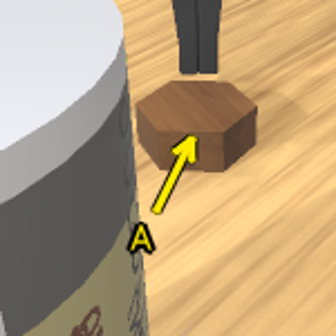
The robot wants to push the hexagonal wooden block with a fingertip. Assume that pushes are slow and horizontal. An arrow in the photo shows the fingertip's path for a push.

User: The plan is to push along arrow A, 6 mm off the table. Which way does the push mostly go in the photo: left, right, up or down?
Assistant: up

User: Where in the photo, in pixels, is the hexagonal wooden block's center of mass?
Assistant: (196, 123)

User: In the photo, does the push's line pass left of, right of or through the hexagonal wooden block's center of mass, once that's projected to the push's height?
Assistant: Through it

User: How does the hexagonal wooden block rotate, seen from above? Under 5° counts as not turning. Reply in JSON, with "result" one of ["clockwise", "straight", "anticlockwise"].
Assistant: {"result": "straight"}
